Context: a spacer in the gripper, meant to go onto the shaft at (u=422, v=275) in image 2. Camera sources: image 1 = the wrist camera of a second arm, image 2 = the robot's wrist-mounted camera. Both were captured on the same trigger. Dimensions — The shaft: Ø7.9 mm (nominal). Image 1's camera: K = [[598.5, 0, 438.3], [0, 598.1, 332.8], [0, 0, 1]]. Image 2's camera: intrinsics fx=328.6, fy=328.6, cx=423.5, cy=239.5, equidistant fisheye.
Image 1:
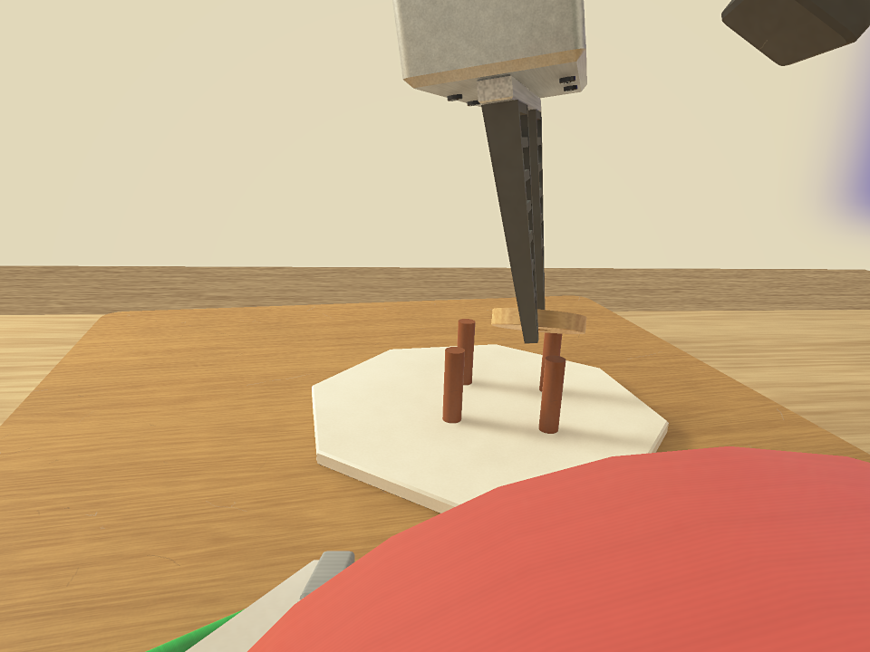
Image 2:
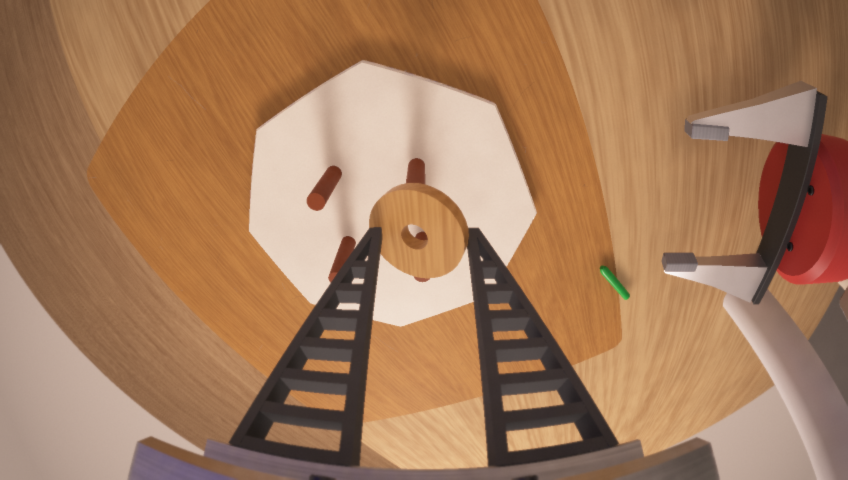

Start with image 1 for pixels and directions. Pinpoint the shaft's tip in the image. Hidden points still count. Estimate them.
(455,350)
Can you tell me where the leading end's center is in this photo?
(537,329)
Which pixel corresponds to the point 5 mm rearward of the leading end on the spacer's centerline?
(538,316)
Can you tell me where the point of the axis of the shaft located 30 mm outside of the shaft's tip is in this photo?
(458,276)
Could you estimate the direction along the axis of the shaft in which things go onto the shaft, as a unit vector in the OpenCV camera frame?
[-0.03, 0.95, 0.32]
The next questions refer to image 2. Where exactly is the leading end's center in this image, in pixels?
(420,228)
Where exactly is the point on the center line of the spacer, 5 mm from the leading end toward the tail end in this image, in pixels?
(415,235)
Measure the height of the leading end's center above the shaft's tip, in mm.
12.0
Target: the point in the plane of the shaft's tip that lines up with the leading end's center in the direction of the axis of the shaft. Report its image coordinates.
(421,212)
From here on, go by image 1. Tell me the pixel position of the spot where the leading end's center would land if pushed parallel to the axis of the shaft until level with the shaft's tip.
(535,358)
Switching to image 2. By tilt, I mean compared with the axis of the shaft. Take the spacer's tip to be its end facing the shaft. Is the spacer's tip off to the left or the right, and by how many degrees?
The right, 21°
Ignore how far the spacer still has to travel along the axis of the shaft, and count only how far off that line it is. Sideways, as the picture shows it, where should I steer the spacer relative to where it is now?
Further right
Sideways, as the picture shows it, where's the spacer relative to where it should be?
Too far left
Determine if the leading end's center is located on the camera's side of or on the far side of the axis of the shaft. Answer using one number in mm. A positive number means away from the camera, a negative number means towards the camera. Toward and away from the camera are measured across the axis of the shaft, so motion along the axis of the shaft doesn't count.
-31.6
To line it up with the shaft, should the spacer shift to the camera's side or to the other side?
the other side
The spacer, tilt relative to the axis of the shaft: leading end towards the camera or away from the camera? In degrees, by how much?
1° towards
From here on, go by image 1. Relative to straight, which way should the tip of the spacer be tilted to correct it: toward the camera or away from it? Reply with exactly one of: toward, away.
away
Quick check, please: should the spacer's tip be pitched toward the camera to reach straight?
No
